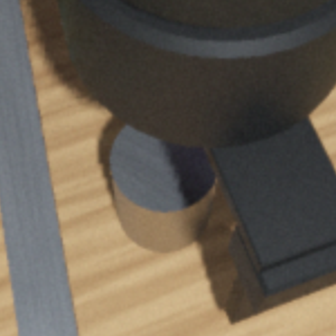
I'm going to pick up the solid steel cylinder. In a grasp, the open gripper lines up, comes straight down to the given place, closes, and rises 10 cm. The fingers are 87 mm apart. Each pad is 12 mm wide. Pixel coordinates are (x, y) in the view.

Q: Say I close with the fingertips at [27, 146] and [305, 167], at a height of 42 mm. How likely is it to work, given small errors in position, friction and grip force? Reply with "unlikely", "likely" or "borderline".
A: borderline
